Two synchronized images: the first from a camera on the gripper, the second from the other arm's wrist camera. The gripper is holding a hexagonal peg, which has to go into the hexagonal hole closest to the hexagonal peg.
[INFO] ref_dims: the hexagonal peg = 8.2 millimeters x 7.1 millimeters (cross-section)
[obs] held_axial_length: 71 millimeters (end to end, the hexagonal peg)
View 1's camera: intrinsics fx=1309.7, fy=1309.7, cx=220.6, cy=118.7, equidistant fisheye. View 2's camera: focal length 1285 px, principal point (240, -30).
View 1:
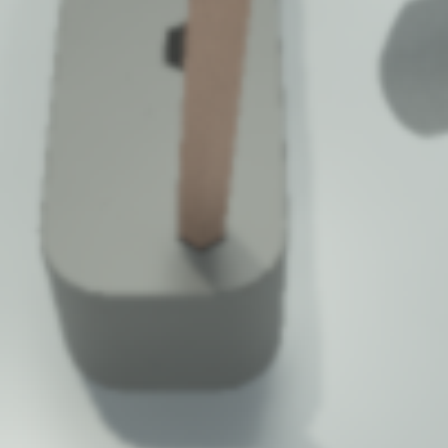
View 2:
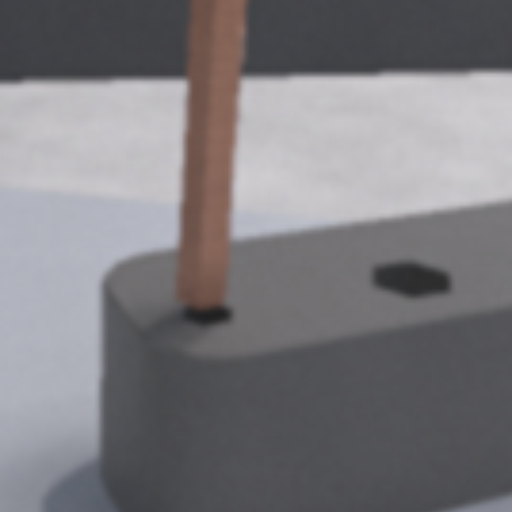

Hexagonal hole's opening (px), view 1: (201, 228)
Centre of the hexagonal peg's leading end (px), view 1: (200, 224)
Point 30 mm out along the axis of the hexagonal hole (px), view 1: (196, 107)
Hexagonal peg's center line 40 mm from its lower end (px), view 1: (214, 51)
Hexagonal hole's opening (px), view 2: (207, 313)
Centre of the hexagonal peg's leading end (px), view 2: (201, 295)
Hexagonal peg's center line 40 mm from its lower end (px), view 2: (216, 37)
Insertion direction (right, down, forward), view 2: [-0.04, 0.98, 0.19]
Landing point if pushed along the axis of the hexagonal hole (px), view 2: (200, 314)
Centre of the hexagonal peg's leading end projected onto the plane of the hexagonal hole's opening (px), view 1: (201, 234)
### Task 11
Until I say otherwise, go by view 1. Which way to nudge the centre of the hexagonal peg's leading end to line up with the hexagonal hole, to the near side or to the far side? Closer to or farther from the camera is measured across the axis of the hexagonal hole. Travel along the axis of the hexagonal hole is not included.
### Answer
Far side
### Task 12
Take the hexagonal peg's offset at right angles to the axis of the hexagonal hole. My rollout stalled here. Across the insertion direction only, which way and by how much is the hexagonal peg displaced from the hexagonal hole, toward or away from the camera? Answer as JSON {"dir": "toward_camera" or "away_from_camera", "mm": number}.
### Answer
{"dir": "toward_camera", "mm": 1.0}
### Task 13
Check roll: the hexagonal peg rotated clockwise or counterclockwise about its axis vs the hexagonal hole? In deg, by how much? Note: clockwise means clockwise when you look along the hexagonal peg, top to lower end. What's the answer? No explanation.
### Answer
0.0°
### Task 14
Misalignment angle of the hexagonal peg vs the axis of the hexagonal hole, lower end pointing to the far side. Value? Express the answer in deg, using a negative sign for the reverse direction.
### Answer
+0.4
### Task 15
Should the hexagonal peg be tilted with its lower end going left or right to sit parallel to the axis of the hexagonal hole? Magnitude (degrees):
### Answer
Right, 3.9°
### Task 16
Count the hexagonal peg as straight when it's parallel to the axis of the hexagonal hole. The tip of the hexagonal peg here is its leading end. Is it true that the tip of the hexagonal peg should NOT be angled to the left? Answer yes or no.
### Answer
yes
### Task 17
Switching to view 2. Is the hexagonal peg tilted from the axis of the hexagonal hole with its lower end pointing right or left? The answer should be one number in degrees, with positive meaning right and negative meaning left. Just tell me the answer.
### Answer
-1.4
